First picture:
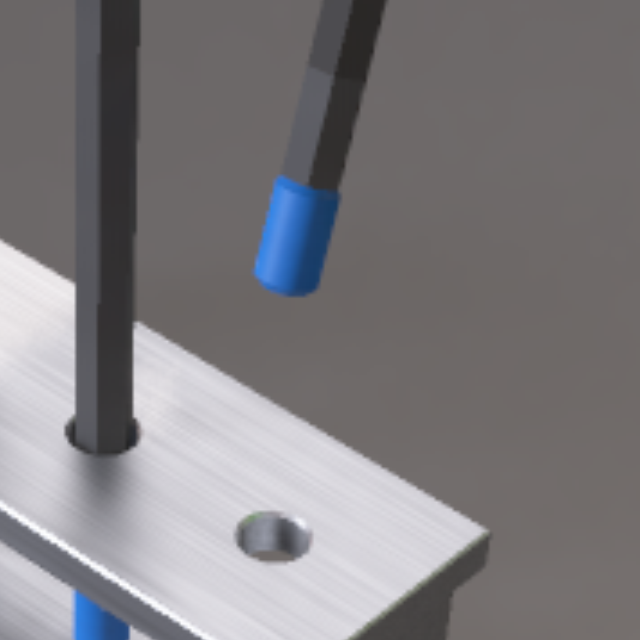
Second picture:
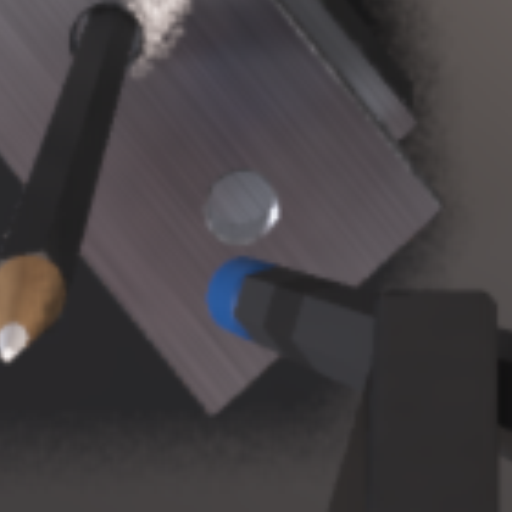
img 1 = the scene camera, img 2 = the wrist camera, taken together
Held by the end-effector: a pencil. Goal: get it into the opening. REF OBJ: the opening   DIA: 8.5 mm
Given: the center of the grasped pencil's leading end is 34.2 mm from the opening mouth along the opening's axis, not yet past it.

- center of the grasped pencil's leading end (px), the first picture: (284, 287)
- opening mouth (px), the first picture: (273, 536)
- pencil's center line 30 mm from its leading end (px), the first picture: (350, 20)
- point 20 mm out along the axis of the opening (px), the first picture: (283, 405)
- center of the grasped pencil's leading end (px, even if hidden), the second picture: (238, 293)
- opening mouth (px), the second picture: (240, 206)
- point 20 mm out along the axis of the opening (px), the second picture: (239, 269)
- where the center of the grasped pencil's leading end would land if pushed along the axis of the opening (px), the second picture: (240, 182)
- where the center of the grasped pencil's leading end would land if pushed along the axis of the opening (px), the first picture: (268, 520)
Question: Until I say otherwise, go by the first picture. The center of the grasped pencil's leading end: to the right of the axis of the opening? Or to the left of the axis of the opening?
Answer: left
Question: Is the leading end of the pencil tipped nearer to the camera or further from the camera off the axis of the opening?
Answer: nearer
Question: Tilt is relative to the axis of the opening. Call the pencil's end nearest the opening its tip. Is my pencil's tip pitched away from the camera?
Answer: No.
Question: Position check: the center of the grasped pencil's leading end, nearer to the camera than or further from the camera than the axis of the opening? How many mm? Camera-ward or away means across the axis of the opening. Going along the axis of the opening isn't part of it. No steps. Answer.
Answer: further, 3 mm
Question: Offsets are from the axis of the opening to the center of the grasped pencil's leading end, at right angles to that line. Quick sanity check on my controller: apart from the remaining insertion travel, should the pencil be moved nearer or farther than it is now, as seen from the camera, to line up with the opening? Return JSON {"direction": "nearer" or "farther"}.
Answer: {"direction": "nearer"}
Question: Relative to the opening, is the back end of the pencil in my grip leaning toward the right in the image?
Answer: Yes
